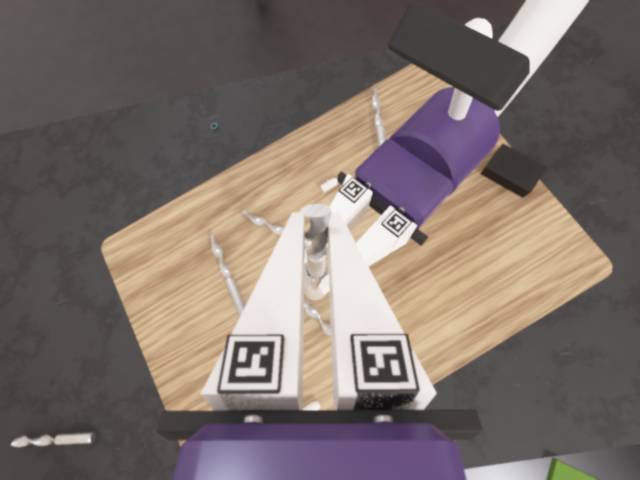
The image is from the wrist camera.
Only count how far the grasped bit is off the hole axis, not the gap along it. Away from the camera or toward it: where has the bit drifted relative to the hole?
Toward it
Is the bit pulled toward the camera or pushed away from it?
pulled
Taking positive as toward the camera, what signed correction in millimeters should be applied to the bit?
-1.8 mm
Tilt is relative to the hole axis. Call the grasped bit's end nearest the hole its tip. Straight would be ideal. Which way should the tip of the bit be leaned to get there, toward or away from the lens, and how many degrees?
Toward the lens, 7°
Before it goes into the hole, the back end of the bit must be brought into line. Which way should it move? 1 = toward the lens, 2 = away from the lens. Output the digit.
2
